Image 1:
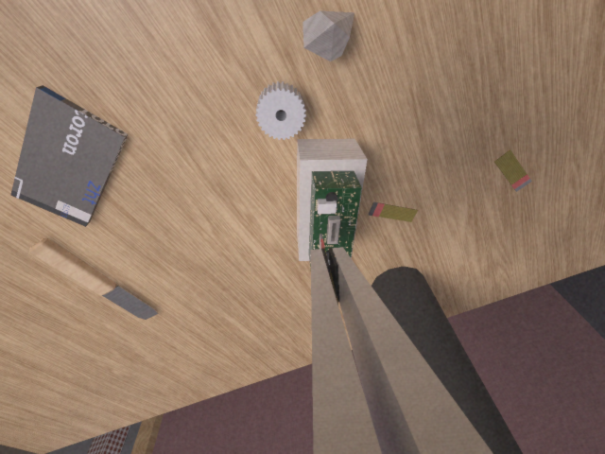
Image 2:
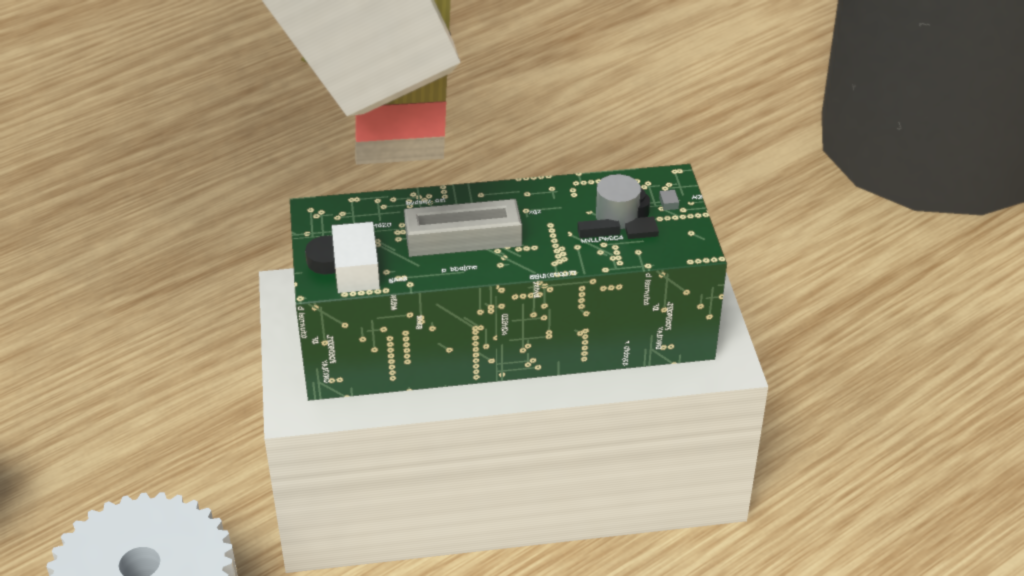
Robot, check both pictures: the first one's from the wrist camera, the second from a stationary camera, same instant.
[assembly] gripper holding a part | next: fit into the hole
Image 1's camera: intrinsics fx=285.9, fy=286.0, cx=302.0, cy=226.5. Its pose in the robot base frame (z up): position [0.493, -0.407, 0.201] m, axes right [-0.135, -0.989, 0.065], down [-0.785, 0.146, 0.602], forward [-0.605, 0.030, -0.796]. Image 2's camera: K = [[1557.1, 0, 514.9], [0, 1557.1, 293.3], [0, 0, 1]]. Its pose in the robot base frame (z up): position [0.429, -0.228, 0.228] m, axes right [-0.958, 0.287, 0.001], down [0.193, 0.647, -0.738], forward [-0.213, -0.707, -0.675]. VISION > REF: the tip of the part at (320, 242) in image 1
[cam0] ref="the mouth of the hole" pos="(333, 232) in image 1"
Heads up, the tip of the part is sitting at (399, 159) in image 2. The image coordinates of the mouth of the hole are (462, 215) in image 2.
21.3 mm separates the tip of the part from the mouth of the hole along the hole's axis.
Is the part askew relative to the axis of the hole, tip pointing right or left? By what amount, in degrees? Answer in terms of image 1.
2° left
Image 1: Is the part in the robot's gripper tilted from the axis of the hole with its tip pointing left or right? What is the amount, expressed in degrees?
2° left
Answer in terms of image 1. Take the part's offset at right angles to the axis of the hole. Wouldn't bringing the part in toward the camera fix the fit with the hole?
No
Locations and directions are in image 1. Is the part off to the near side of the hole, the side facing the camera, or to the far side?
near
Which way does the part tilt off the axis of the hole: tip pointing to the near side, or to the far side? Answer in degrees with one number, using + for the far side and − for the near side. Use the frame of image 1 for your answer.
-5
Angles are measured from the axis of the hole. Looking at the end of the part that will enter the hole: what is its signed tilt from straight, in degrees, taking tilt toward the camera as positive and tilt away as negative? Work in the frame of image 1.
5°
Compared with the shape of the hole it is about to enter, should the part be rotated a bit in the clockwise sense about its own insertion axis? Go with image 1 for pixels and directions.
Yes
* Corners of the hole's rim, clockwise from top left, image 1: (332, 223), (336, 223), (334, 241), (330, 241)
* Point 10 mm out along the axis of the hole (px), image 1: (336, 243)
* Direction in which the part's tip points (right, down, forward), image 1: [-0.12, -0.66, 0.74]
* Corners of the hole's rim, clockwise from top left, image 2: (417, 214), (505, 206), (507, 216), (419, 224)
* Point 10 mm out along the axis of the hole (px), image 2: (461, 167)
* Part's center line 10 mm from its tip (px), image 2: (401, 102)
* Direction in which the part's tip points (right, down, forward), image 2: [-0.07, 0.78, 0.62]
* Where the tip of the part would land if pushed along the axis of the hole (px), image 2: (406, 265)
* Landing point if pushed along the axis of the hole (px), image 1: (316, 219)
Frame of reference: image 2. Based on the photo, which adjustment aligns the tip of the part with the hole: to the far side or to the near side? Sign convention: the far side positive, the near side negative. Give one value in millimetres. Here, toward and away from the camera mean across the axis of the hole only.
12
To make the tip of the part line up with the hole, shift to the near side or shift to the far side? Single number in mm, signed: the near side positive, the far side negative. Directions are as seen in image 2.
-12
